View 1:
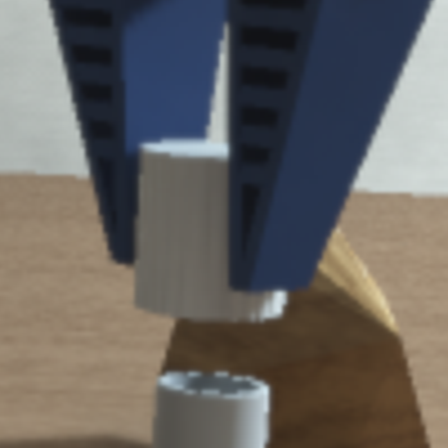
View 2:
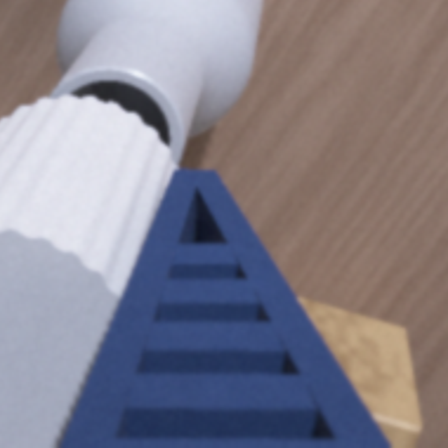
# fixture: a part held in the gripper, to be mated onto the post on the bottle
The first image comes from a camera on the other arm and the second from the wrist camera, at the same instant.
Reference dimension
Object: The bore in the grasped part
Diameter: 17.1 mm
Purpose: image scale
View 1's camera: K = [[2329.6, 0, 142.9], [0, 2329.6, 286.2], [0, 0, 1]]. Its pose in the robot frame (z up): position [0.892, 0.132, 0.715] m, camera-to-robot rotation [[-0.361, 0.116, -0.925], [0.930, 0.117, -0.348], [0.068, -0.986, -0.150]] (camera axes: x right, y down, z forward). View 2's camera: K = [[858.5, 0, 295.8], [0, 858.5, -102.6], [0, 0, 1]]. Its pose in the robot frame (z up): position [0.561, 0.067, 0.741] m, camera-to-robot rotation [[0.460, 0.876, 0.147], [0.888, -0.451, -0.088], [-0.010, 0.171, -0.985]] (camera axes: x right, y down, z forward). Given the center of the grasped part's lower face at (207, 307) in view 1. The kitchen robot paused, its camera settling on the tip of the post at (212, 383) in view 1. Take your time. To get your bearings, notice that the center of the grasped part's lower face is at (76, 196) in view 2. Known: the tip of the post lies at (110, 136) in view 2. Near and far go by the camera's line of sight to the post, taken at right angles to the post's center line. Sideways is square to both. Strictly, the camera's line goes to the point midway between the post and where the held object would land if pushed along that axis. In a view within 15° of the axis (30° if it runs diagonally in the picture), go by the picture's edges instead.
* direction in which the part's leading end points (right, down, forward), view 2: [0.01, -0.19, 0.98]
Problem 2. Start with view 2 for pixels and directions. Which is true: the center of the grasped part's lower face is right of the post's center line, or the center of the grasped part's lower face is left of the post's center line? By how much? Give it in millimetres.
0.4 mm left
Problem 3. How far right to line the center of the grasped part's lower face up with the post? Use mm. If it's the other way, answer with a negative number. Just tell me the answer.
0.4
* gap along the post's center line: 10.7 mm
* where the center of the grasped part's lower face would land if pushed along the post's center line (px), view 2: (102, 145)
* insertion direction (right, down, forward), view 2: [0.01, -0.17, 0.99]
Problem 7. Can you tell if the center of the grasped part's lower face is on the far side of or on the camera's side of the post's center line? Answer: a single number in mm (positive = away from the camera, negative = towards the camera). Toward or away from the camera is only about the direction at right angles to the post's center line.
1.4
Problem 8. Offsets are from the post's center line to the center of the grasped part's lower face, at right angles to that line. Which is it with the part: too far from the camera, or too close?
Too far from the camera, 1.4 mm.
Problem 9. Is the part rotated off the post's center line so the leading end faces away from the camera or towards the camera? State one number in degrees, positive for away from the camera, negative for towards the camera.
-1.0
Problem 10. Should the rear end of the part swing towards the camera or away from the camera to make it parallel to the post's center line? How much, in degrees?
1.0 deg towards
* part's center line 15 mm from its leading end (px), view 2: (27, 295)
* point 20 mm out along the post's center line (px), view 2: (59, 239)
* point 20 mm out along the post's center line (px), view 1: (223, 242)
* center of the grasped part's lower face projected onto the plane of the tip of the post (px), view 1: (202, 382)
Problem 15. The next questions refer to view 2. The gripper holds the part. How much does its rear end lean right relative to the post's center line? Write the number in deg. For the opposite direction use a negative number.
0.5
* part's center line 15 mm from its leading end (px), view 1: (214, 201)
